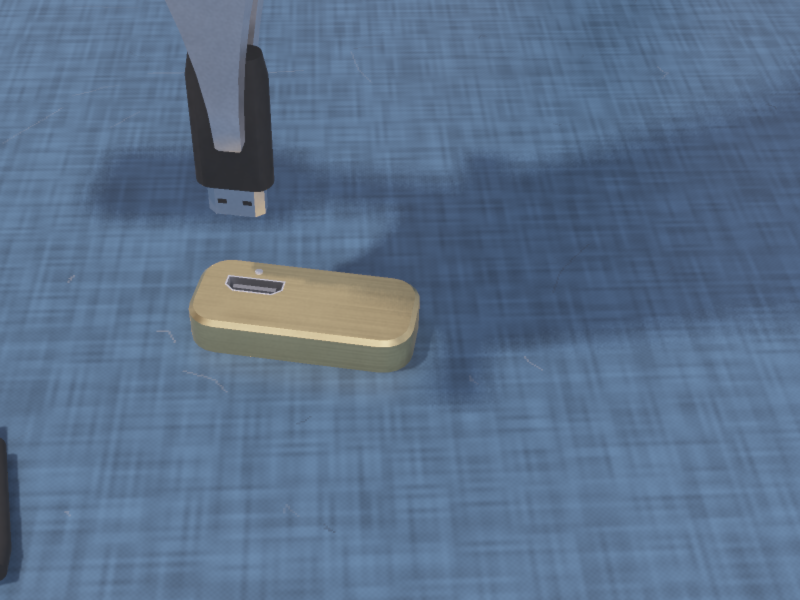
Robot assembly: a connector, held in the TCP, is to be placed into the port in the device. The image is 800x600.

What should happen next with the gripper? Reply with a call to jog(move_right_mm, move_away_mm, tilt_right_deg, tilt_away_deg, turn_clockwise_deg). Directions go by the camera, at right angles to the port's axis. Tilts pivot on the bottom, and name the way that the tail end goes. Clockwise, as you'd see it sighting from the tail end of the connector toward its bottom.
jog(2.4, -3.8, 0, 0, 2)
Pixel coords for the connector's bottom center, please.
[238, 210]
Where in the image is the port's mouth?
[254, 285]
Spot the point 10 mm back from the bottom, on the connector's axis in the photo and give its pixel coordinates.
[235, 177]
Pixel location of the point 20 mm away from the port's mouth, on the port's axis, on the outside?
[249, 224]
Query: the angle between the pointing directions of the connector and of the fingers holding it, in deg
0.3
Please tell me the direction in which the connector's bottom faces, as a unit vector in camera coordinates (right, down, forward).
[-0.03, 0.74, 0.67]
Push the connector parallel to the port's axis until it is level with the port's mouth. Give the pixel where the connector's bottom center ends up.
[244, 276]
